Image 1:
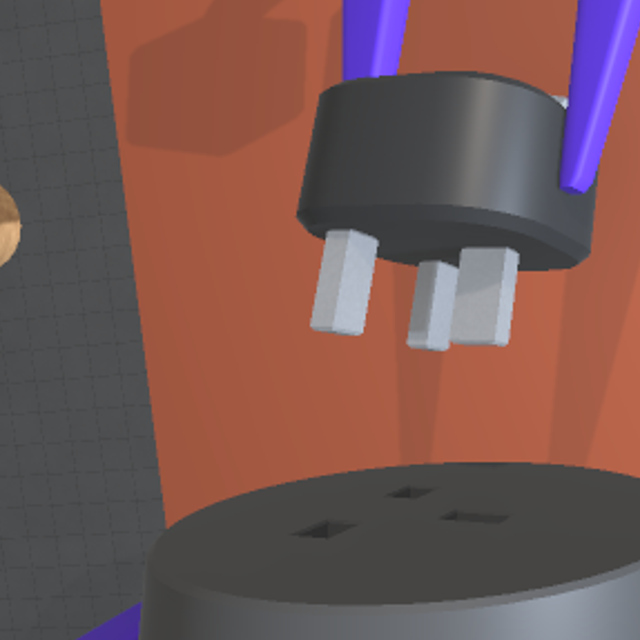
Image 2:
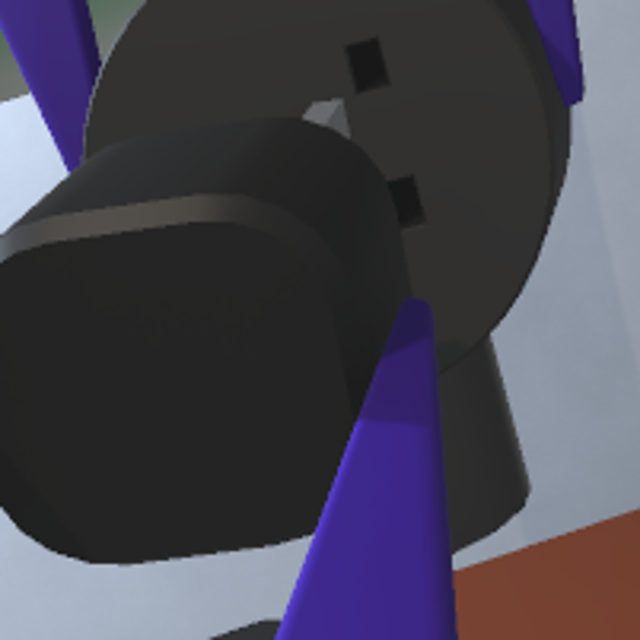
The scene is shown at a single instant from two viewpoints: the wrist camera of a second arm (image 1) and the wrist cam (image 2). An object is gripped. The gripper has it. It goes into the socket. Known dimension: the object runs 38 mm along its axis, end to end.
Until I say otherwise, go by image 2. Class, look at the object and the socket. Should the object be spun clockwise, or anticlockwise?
anticlockwise
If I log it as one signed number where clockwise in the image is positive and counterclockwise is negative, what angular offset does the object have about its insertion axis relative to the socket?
7°
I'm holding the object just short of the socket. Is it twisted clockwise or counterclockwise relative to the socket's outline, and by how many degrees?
Clockwise, 7 degrees.
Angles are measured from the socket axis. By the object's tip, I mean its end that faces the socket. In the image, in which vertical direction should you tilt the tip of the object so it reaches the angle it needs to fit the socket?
Down
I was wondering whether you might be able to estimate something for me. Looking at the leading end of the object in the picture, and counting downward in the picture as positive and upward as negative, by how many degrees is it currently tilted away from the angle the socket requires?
-9°
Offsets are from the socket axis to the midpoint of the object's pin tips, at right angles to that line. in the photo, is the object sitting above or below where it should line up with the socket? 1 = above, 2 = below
2
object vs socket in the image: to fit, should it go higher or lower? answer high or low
high
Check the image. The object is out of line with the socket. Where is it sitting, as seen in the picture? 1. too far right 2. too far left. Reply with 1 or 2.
1
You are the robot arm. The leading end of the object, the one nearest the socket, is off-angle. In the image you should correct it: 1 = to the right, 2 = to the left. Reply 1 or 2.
1
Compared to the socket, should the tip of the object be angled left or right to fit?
Right.
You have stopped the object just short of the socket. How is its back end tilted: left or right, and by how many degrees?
Right, 2°
